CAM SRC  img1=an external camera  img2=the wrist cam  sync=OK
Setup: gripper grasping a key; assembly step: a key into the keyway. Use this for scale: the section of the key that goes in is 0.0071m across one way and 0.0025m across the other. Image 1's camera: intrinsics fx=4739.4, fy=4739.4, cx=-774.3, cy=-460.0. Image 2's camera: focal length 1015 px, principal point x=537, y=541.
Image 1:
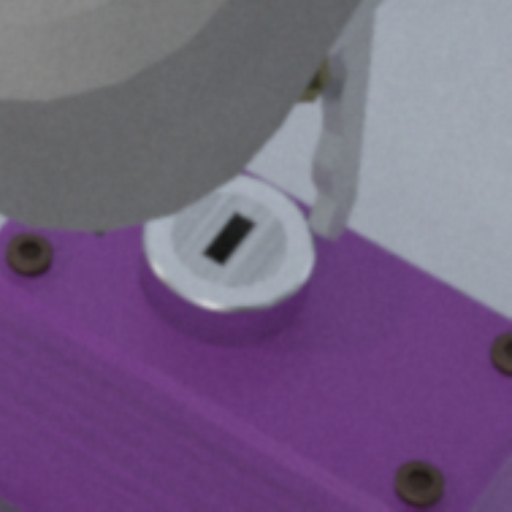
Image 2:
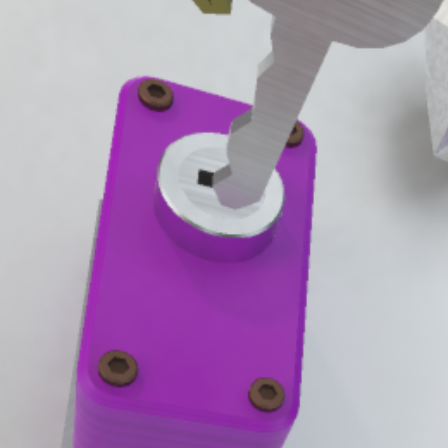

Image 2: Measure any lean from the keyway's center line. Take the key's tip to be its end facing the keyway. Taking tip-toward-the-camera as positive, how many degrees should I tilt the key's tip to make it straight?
-7.5 degrees

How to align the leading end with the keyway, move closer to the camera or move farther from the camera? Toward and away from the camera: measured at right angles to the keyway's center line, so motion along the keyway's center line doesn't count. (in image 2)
farther

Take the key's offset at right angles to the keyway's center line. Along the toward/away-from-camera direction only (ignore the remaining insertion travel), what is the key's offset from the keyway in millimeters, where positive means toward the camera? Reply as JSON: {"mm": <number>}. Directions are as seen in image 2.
{"mm": 11.3}

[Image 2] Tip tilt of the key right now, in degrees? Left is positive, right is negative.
+6.0°

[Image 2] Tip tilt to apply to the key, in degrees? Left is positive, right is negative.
-6.0°
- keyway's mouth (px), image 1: x=229, y=239
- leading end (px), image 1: x=329, y=231
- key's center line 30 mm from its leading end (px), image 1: x=348, y=32
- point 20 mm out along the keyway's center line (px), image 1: x=246, y=134
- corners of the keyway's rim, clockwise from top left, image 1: x=235, y=211, x=257, y=223, x=222, y=267, x=200, y=254
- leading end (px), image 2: x=228, y=201
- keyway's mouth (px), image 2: x=223, y=182
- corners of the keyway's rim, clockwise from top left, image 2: x=198, y=168, x=248, y=181, x=246, y=196, x=197, y=184
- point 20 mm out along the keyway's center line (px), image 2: x=244, y=93
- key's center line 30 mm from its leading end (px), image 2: x=298, y=35
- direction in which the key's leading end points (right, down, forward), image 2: [-0.51, 0.41, 0.76]
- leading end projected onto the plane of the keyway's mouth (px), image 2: x=218, y=244
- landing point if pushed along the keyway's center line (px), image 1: x=318, y=288

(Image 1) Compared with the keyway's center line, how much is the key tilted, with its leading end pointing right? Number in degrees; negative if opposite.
3.7

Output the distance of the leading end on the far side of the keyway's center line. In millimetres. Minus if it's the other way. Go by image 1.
-4.2

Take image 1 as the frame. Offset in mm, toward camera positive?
4.2 mm
